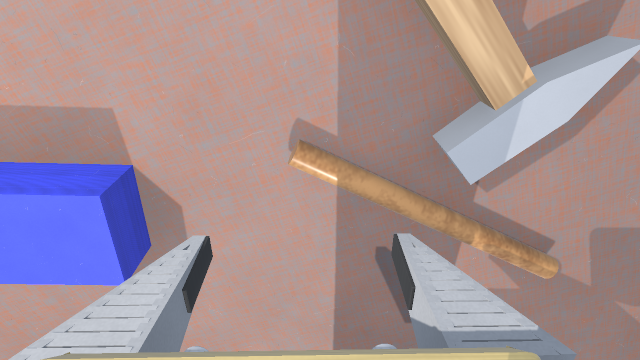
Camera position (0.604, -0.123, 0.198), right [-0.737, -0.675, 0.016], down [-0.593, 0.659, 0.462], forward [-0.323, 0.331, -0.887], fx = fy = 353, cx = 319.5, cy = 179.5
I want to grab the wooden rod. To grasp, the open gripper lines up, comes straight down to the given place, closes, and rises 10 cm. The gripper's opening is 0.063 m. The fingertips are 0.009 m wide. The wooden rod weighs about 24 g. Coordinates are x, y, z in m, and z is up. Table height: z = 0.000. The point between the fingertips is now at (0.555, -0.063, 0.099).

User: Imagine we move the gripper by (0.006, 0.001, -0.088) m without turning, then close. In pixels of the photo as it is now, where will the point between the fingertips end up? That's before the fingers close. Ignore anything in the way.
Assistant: (296, 143)

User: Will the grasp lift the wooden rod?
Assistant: No.

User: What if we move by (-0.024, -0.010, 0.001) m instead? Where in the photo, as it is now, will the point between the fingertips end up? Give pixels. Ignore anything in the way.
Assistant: (371, 265)

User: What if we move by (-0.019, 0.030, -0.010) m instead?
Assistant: (290, 296)
